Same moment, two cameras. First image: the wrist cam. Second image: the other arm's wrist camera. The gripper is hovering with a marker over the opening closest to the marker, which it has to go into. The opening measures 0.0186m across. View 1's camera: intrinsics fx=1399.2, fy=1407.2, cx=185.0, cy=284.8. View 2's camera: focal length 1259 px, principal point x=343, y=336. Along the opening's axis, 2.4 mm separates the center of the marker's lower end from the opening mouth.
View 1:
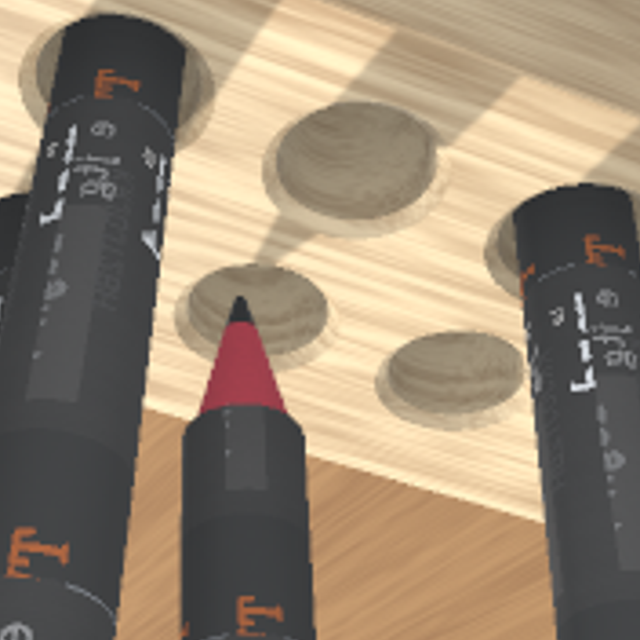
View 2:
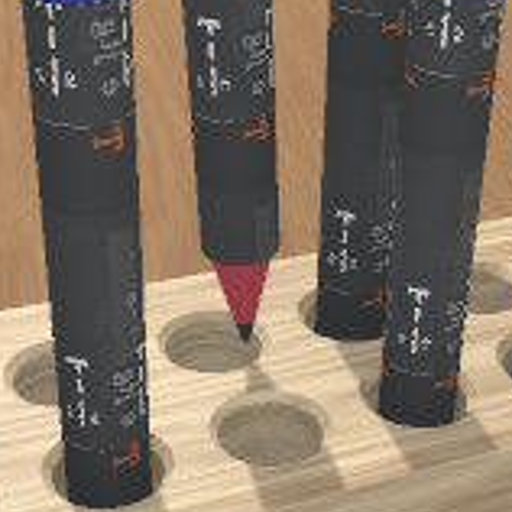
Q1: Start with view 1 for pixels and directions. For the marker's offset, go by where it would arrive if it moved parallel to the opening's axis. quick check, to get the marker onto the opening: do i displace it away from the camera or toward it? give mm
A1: away from the camera, 7 mm

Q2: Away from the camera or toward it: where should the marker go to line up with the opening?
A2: Away from it

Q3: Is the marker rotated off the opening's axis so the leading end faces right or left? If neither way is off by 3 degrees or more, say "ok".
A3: left

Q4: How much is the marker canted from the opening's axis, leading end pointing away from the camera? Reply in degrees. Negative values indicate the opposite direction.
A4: 0
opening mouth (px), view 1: x=256, y=321
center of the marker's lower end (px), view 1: x=240, y=300
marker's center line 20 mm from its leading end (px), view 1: x=243, y=431
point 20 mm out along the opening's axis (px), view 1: x=249, y=448
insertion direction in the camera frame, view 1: [0.08, -0.75, 0.66]
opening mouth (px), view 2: x=213, y=340
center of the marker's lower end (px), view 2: x=245, y=340
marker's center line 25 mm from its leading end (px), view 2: x=239, y=226
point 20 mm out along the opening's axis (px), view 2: x=212, y=249
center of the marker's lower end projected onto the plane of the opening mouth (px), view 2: x=245, y=350
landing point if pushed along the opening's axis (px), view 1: x=241, y=285

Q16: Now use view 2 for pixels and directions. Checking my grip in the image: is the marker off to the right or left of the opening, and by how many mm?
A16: Right, 6 mm
